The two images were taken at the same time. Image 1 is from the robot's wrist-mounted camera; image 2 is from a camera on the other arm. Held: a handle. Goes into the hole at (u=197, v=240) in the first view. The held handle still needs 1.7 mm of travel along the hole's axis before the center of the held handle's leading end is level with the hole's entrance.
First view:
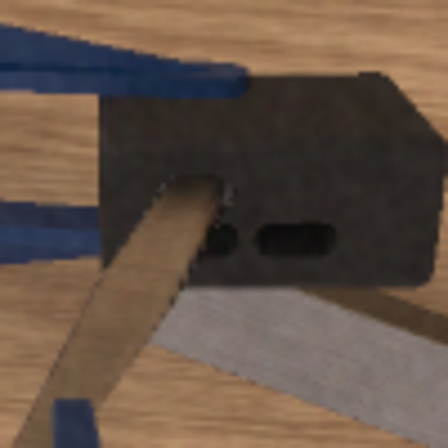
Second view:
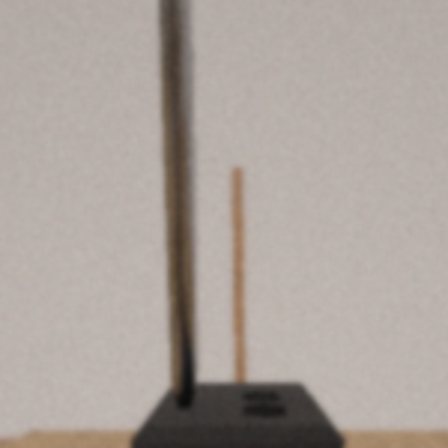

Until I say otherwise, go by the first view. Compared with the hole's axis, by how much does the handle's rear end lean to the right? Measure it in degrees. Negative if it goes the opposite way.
-16
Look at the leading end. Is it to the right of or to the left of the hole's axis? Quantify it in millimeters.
4.1 mm right
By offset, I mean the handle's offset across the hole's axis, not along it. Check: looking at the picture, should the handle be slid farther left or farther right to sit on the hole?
Farther left
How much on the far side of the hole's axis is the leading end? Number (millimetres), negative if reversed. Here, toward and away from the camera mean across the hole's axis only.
-12.4
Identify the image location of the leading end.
(204, 181)
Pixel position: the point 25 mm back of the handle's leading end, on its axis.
(175, 228)
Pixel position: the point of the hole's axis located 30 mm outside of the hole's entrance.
(213, 305)
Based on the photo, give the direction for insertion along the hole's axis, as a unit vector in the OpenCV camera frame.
[0.09, -0.42, 0.90]
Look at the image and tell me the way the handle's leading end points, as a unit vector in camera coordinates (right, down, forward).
[0.37, -0.41, 0.83]
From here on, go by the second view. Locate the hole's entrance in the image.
(264, 410)
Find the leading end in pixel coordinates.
(185, 399)
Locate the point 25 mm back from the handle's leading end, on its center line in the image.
(182, 248)
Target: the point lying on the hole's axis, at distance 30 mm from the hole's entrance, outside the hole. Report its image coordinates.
(265, 222)
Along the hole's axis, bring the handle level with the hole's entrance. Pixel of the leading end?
(185, 409)
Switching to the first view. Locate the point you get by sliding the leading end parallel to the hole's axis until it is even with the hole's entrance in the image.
(203, 178)
